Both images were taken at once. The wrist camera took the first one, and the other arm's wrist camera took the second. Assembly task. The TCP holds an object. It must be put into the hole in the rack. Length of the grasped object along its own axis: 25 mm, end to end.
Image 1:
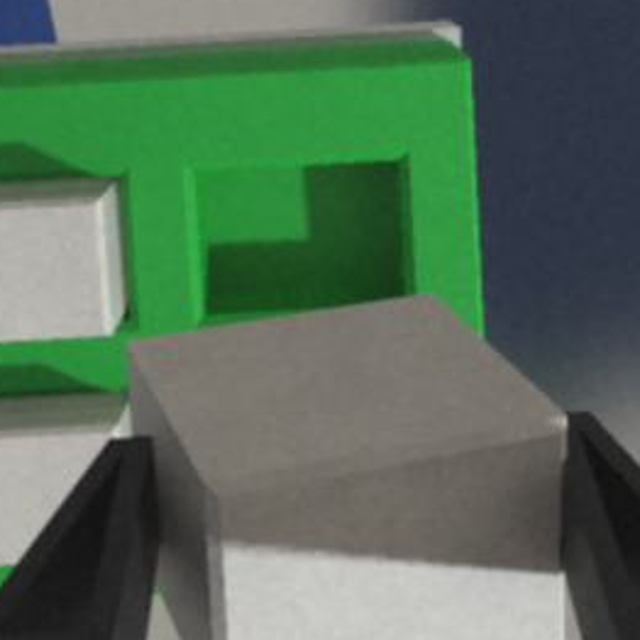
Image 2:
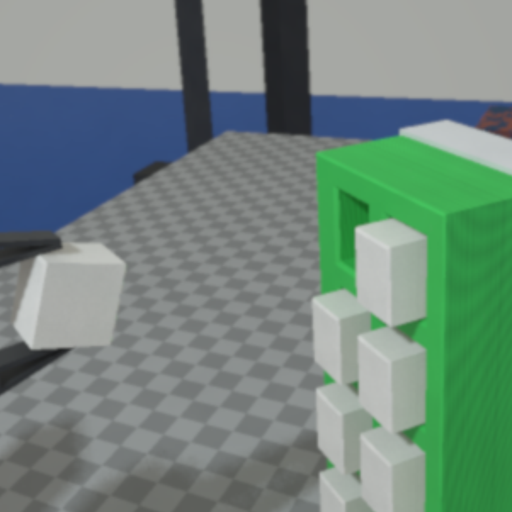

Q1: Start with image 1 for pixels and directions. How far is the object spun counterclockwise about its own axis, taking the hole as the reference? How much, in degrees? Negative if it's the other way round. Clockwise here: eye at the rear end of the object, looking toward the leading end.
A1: 0
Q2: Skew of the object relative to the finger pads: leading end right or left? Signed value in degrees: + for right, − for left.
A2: -18
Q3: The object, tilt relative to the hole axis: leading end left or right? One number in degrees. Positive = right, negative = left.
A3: -18
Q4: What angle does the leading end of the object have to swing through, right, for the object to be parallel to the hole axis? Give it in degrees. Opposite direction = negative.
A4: 18
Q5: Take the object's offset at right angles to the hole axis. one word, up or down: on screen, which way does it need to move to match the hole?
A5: down
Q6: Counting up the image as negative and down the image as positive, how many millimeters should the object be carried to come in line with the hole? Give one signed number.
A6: +1.4 mm
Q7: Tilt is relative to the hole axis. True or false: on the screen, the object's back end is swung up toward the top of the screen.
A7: False
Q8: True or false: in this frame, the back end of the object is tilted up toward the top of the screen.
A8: False
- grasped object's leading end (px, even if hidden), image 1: (284,414)
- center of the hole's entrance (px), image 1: (300,239)
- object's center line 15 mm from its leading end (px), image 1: (346,500)
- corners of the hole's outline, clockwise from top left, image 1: (193,173), (399,161), (406,305), (203,317)
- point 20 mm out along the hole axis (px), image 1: (298,270)
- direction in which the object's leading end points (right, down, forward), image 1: [-0.32, -0.25, 0.91]
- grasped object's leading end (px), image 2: (107,293)
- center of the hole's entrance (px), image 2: (351,235)
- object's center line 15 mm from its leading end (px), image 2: (60,293)
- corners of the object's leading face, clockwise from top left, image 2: (103,247), (126,265), (111,341), (90,319)
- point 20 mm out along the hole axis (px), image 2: (297,248)
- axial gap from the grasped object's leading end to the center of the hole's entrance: 83.2 mm
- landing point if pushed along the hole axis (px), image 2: (349,234)
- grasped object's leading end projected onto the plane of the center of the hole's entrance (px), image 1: (299,229)
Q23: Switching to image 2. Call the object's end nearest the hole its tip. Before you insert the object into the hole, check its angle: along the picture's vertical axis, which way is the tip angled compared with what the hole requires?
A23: Down
